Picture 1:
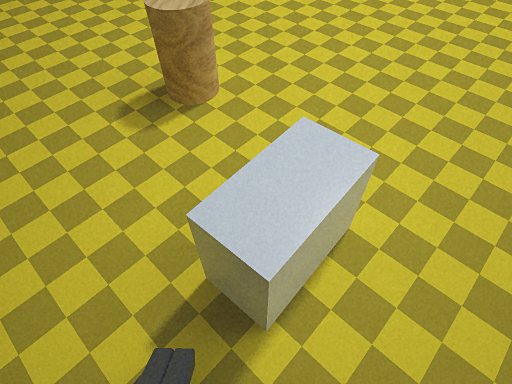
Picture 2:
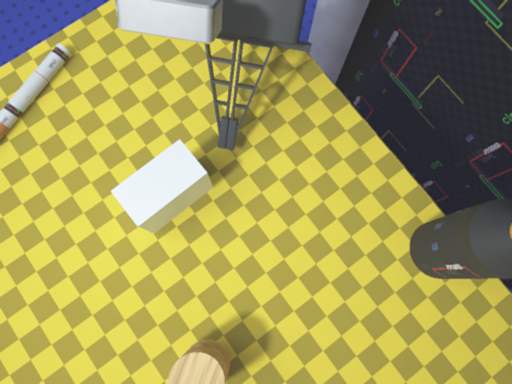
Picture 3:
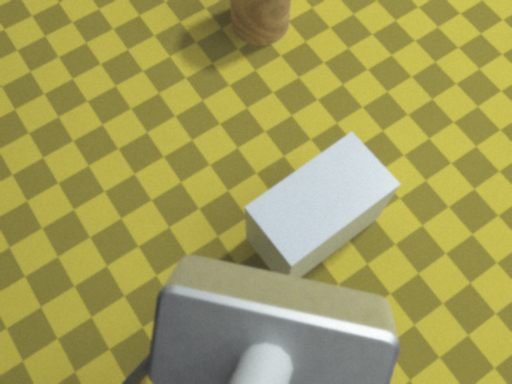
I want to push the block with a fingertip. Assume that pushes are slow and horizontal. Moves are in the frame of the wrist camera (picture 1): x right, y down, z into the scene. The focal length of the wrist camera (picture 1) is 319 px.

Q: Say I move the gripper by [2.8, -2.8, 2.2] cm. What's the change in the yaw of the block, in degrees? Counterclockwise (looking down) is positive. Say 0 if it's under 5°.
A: 0

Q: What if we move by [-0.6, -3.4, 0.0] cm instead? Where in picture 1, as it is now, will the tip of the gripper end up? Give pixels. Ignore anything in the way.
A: [160, 270]
